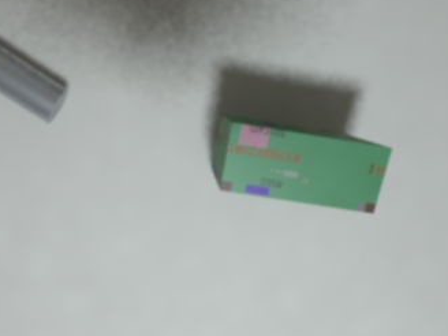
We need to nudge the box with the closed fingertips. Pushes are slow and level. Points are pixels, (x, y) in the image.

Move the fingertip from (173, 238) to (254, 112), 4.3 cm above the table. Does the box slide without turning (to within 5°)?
No.

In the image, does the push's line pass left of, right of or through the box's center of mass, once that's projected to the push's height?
Left of it

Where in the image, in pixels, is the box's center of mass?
(289, 158)

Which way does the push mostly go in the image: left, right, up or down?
up
